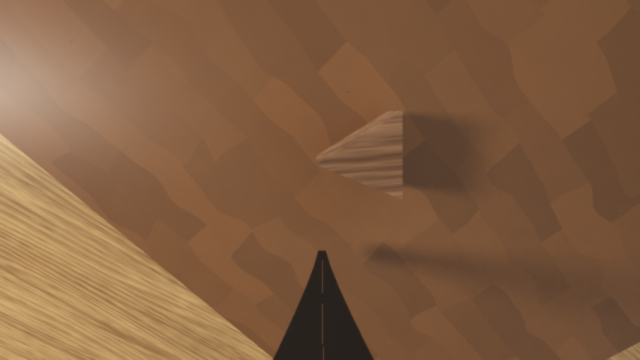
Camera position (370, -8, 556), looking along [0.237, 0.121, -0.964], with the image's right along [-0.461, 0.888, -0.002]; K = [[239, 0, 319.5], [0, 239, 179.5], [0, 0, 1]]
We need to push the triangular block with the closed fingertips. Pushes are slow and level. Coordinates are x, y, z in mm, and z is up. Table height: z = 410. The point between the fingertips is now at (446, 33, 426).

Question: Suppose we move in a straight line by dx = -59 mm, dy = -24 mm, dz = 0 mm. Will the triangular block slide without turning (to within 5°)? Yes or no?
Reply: No

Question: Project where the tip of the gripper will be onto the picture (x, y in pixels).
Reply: (333, 155)

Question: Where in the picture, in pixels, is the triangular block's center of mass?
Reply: (368, 155)

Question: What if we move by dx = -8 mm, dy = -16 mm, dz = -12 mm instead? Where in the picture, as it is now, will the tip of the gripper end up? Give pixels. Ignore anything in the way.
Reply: (305, 227)

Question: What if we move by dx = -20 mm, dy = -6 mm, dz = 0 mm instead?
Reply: (328, 226)

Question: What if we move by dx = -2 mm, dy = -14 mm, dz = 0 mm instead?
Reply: (303, 245)

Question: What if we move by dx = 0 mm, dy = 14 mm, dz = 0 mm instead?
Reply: (342, 266)
